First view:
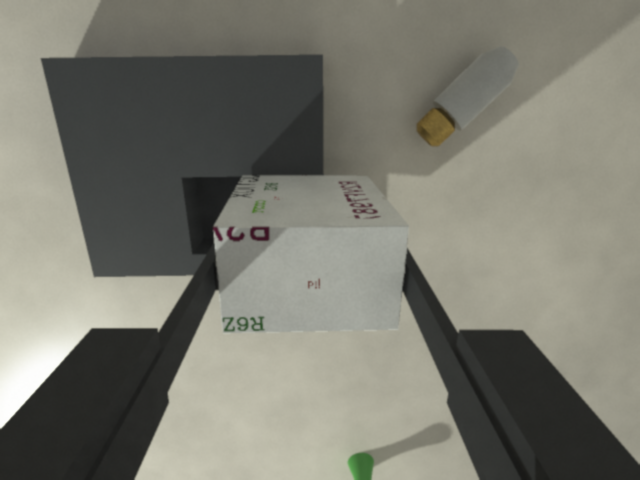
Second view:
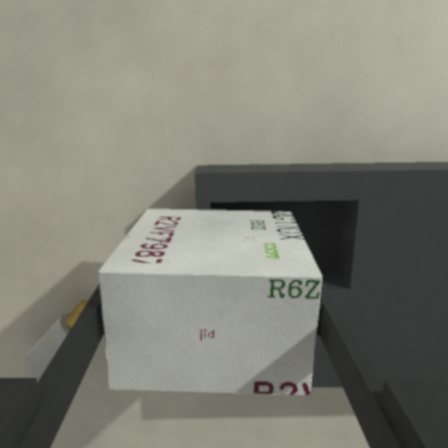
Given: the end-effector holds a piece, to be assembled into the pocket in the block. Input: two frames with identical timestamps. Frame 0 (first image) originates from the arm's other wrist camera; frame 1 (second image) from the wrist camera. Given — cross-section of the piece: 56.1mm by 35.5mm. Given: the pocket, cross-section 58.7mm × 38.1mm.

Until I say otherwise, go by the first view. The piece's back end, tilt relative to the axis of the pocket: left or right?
Right
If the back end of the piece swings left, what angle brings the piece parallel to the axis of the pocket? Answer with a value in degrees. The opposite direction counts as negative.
2
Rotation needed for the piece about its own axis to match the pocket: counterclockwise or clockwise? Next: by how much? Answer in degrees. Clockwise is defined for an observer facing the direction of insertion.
Counterclockwise, 1 degree
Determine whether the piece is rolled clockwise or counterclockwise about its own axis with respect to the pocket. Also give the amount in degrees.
Clockwise, 1 degree
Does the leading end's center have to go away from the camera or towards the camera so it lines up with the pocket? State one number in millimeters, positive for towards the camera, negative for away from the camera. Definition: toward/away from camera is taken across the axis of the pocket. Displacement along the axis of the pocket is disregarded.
-9
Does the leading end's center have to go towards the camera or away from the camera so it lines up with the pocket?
Away
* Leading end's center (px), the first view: x=305, y=213
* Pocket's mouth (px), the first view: x=249, y=216
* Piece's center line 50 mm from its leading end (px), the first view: x=309, y=255
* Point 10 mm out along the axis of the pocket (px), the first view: x=246, y=223
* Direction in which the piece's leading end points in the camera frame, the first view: [-0.06, -0.36, 0.93]
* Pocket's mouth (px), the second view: x=282, y=247
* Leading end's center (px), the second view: x=218, y=253
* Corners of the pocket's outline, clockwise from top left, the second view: x=210, y=202, x=359, y=200, x=350, y=288, x=212, y=291
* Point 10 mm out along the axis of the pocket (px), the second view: x=286, y=254
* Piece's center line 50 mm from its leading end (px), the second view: x=212, y=304
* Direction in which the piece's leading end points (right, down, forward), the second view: [0.03, -0.37, 0.93]
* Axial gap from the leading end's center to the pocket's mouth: 1 mm
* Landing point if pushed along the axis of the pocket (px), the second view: x=218, y=251
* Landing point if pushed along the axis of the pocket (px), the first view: x=305, y=212
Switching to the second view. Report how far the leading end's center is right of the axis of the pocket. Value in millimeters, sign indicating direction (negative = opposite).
-26
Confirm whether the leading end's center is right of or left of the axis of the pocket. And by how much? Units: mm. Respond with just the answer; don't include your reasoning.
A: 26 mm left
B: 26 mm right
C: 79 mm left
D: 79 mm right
A
